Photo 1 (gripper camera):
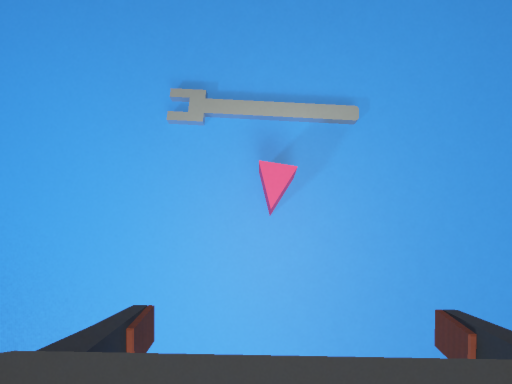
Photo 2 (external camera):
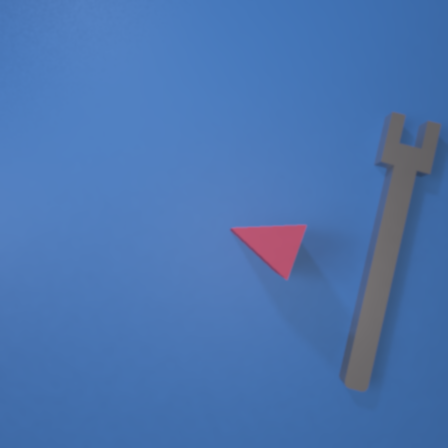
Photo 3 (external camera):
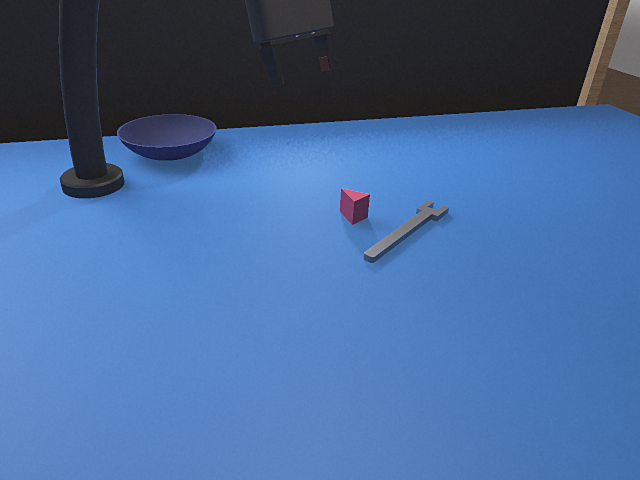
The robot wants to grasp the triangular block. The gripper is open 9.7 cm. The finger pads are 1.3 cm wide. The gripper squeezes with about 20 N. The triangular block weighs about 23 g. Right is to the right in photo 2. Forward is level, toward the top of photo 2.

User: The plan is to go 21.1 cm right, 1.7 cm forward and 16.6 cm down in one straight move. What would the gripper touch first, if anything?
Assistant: Nothing
